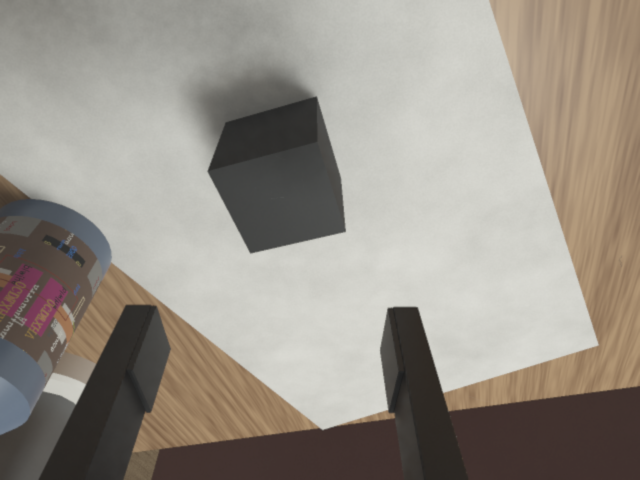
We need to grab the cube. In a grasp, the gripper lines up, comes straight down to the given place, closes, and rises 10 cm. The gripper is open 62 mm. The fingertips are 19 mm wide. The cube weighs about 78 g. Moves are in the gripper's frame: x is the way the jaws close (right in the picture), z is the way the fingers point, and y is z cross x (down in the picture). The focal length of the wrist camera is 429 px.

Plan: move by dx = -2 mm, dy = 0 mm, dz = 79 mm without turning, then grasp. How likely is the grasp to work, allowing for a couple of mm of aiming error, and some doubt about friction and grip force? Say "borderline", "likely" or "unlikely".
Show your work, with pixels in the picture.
Open fingertips: (210, 180) and (356, 182)
Their height above the table: 32 mm
Way in: clear.
The fingers overlap it by 12 mm from their tips.
Width at the pads: 50 mm
Once gripped, the pads press on it about 10° from head-on.
Weight: about 78 g
Center of mass: (283, 175), 3 mm horizontally from the middle of where it's gripped
The pads can hold that.
Answer: likely
